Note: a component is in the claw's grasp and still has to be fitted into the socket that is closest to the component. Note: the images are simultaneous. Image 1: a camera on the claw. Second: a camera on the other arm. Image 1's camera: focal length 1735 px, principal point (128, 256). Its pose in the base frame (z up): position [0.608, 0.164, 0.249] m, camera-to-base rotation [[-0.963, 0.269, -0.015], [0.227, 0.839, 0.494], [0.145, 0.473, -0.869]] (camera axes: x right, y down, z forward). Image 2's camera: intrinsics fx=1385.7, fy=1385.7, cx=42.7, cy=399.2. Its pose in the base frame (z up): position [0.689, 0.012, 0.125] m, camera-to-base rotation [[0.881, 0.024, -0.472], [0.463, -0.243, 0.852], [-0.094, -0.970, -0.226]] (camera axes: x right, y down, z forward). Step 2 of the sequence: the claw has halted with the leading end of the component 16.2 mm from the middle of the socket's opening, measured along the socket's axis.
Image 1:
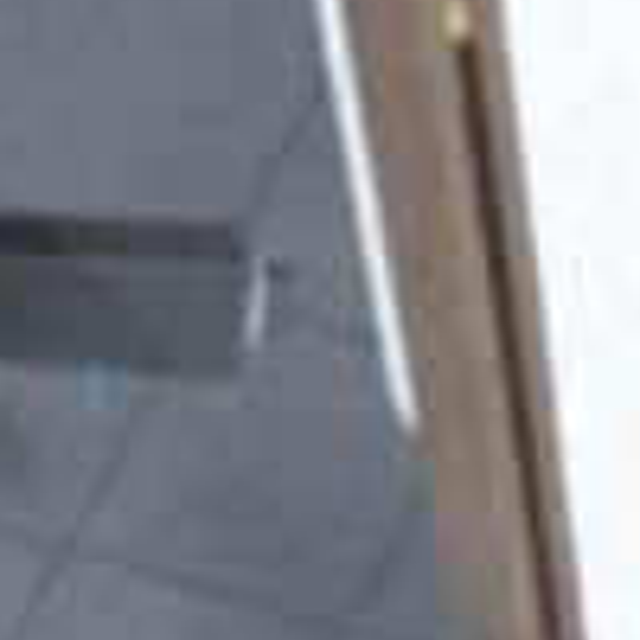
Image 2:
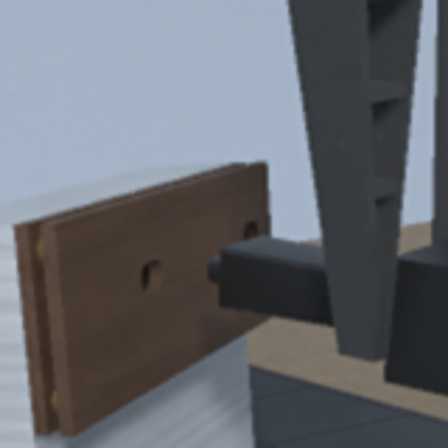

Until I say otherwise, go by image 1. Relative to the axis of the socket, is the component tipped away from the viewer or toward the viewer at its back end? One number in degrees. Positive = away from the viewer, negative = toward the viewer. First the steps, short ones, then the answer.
If it were straight, the component would be seen about 85° from end-on
It's seen about 81° from end-on
Its back end leans 85 - 81 = 4° toward the viewer, so its tip points away from the viewer
So: -4
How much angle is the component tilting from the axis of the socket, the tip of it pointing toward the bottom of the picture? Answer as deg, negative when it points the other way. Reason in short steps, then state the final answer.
Tip at (288, 305)
30 mm back along its center line: (20, 289)
If it were straight, that would be at (30, 377)
The difference has a component of 87.5 px toward the top of the picture
At about 8.99 px/mm, that's 87.5 / 8.99 = 9.7 mm
Its back end leans asin(9.7 / 30) = 19° that way, so its tip points toward the bottom of the picture
So: 19
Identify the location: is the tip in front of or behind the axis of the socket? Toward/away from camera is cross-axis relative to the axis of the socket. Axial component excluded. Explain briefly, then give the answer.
Image 1: tip at (288, 305), socket at (424, 274)
Image 2: tip at (221, 267), socket at (151, 277)
Let g be the gap along the axis, d the offset away from image 1's camera, and s the offset downward in image 1
s ≈ -0.8 mm
In image 1 it looks 15.4 mm out along the axis: 0.98 g + 0.17 d = 15.4
In image 2 it looks -1.7 mm across the axis (down is positive): 0.74 d - 0.67 s = -1.7
Solving: g = 16.2 mm, d = -3.0 mm
So: In front
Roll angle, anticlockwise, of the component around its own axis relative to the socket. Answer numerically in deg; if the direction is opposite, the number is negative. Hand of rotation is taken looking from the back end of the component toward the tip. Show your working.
Across its tip, its midline runs from (283, 340) to (293, 269)
Matched to the socket, that would run from (283, 339) to (293, 270)
So it's rolled about 2° anticlockwise
So: 2
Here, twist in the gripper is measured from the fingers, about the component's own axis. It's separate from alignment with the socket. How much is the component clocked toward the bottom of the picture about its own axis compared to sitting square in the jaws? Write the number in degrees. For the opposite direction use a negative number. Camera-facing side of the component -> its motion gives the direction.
0
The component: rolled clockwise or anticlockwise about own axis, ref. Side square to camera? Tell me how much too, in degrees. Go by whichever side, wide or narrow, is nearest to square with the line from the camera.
Unclear from this view: somewhere between 36° clockwise and 1° clockwise. A closer look or another angle would help.
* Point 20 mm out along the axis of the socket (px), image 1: (255, 321)
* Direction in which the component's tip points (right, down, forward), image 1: [1.00, 0.06, 0.07]
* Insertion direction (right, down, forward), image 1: [0.96, -0.27, 0.01]
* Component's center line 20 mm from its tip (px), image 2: (304, 282)
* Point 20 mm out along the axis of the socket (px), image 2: (244, 275)
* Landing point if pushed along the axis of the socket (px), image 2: (146, 269)
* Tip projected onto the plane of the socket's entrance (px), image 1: (427, 266)
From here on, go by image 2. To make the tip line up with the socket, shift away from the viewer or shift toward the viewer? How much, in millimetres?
2.6 mm away
